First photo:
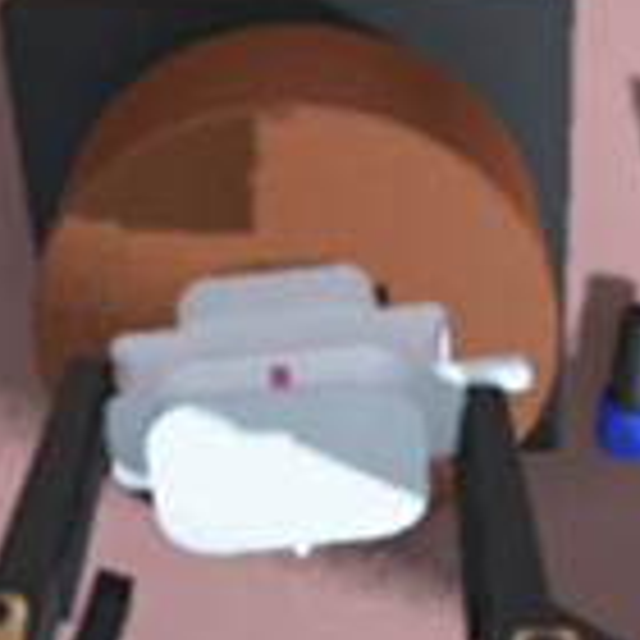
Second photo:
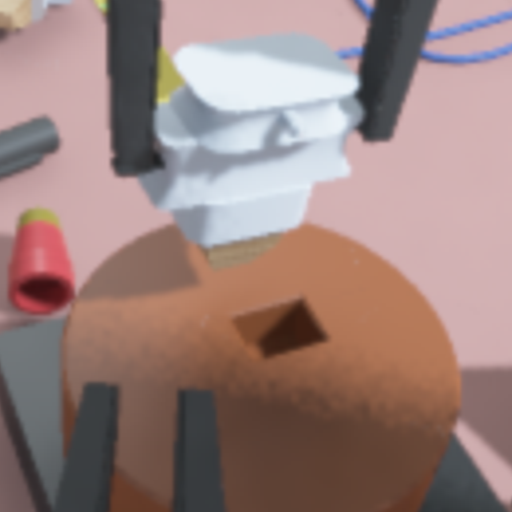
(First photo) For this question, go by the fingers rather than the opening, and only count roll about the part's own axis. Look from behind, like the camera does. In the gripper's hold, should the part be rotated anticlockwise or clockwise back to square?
It should be rotated clockwise by 8.5 degrees.
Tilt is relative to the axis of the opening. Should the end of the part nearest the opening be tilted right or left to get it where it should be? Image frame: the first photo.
right
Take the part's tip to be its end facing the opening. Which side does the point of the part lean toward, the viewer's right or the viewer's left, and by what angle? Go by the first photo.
The viewer's left, 4.8°
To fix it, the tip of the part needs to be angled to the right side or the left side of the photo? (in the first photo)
It needs to be angled to the right side.
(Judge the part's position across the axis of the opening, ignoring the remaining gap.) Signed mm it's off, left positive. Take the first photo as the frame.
9.4 mm
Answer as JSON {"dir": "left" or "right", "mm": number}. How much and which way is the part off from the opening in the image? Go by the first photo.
{"dir": "left", "mm": 9.4}
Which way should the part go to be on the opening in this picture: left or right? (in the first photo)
right
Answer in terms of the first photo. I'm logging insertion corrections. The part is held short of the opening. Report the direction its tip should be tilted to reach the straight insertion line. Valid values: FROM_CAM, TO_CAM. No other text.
TO_CAM
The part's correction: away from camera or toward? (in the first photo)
Away from the camera.
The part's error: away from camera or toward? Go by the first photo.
Toward the camera.
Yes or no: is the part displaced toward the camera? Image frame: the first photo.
Yes
